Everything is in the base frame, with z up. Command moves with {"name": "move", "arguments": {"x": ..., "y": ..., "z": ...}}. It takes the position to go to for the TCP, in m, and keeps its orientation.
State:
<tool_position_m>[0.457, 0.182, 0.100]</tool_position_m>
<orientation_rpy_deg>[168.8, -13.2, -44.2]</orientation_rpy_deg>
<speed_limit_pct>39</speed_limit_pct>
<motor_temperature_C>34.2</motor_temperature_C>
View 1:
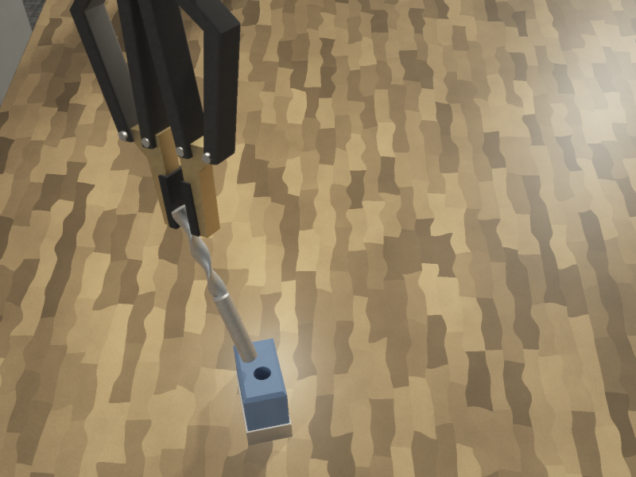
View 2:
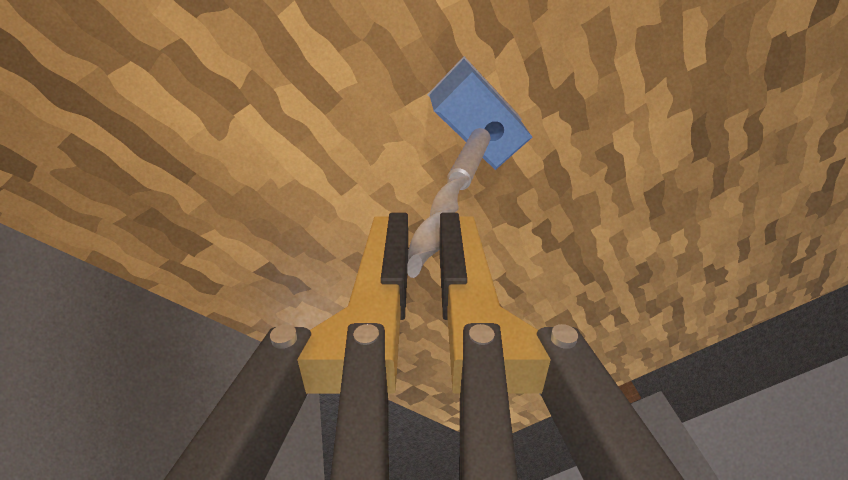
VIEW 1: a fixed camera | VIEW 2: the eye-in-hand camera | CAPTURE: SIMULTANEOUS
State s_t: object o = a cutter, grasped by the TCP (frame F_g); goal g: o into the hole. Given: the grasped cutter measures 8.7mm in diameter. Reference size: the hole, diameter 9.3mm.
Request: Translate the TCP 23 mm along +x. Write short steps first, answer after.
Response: Now at [0.457, 0.182, 0.100]
Move by [0.023, 0.000, 0.000]
x: 0.457 + 0.023 = 0.480
y: 0.182 + 0.000 = 0.182
z: 0.100 + 0.000 = 0.100
Final answer: {"name": "move", "arguments": {"x": 0.480, "y": 0.182, "z": 0.100}}
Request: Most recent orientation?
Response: [168.8, -13.2, -44.2]
